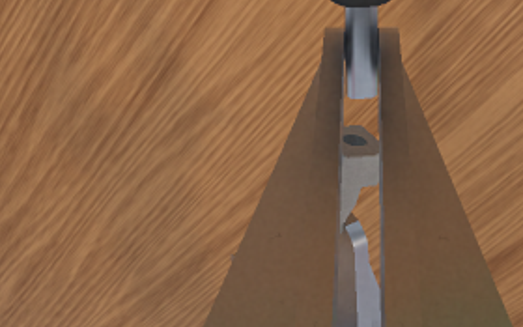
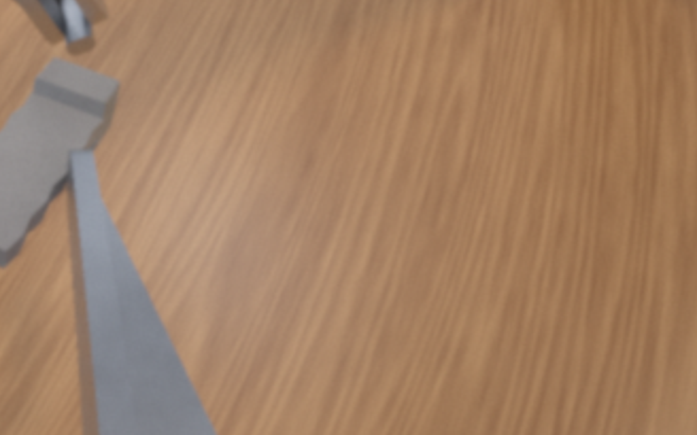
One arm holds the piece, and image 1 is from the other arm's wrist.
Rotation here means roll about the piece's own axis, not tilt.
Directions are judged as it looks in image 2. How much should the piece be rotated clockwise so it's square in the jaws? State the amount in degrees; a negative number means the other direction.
-6.2
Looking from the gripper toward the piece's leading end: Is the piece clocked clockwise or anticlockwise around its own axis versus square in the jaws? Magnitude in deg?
Clockwise, 6.2°
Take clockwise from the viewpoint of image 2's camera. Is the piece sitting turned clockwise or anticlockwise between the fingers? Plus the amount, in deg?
Clockwise, 6.2°
